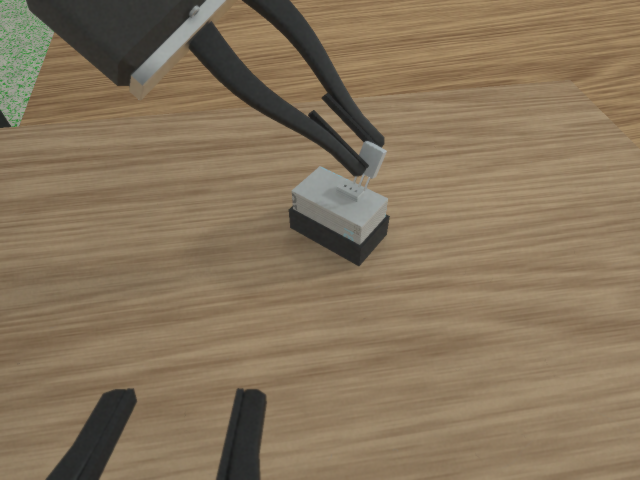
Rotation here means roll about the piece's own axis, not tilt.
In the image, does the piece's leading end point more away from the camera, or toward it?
Away
